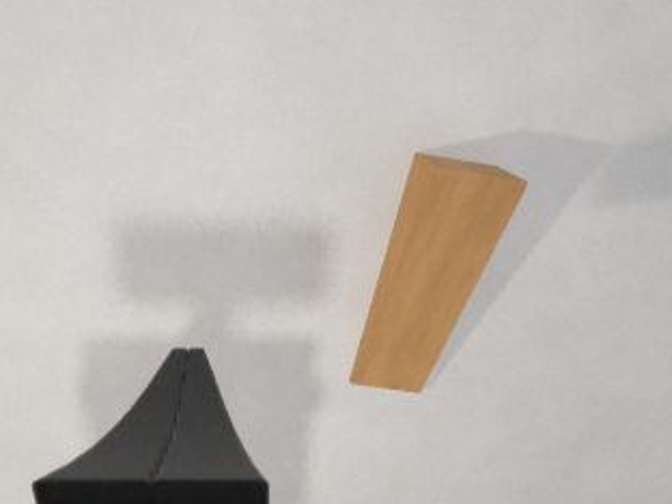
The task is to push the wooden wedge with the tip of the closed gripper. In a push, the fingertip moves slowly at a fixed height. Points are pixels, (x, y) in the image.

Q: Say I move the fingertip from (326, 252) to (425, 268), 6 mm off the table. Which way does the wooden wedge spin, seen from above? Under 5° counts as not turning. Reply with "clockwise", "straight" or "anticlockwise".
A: anticlockwise
